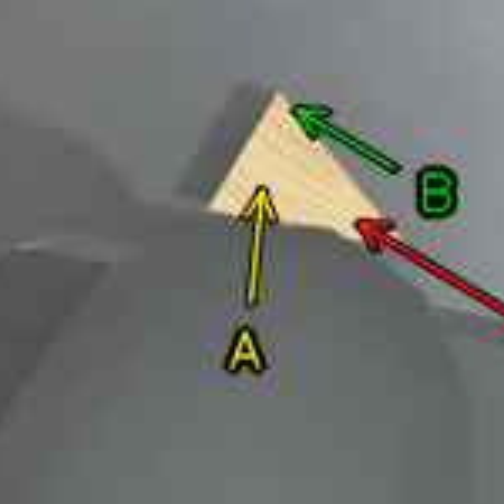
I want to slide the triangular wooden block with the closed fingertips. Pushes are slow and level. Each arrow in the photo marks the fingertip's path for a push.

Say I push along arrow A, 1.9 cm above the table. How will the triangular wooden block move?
It slides, and turns clockwise by about 15° (seen from above).

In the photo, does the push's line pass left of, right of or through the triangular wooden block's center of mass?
Left of it

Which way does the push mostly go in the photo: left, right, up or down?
up

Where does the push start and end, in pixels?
From (250, 303) to (262, 191)
